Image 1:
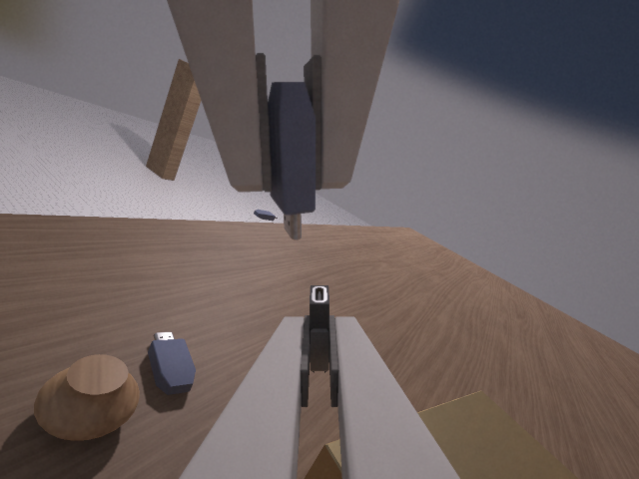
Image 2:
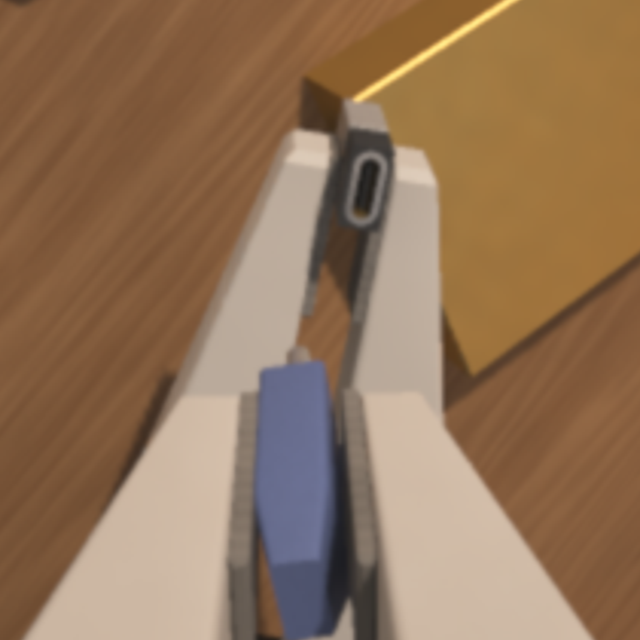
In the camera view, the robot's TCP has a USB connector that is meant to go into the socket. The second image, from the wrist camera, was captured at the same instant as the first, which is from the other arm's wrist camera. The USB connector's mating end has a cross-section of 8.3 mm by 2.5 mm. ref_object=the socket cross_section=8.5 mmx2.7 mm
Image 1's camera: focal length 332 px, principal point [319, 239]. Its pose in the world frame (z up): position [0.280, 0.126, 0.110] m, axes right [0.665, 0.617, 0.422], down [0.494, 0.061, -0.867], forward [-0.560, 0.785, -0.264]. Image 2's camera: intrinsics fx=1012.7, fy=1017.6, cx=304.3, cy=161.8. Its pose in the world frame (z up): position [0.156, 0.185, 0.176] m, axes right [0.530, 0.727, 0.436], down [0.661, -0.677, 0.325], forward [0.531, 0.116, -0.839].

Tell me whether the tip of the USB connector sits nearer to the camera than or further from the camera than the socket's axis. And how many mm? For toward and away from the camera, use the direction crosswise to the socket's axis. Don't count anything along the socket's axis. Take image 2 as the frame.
further, 12.5 mm
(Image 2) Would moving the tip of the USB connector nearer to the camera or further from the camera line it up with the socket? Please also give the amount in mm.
nearer, 12.5 mm
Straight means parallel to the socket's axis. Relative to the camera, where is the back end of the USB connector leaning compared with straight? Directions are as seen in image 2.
Away from the camera
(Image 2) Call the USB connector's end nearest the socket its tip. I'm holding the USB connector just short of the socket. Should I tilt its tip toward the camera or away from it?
Away from the camera.
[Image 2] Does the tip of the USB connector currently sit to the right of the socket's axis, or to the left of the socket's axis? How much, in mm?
left, 10.1 mm
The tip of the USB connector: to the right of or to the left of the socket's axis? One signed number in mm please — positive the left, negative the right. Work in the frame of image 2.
10.1
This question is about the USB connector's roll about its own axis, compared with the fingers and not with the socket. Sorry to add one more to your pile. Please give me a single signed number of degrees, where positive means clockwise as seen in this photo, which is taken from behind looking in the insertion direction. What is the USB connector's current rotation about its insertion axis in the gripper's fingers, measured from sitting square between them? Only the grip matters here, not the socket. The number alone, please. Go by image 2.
-9.1
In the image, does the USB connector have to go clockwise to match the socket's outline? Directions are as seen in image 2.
Yes.
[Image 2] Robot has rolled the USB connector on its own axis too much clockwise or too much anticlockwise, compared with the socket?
anticlockwise
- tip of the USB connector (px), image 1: [292, 233]
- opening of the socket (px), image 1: [319, 294]
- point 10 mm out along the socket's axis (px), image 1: [319, 262]
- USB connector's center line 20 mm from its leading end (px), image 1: [289, 143]
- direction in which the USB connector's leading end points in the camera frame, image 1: [0.00, 0.91, 0.42]
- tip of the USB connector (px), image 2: [302, 375]
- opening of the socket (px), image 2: [366, 188]
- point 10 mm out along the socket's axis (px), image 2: [372, 217]
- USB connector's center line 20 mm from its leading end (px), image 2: [302, 503]
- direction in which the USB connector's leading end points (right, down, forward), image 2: [0.00, -0.41, 0.91]
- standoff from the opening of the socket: 23.6 mm
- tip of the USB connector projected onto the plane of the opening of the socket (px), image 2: [299, 285]
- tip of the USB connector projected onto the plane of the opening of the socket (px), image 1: [295, 322]
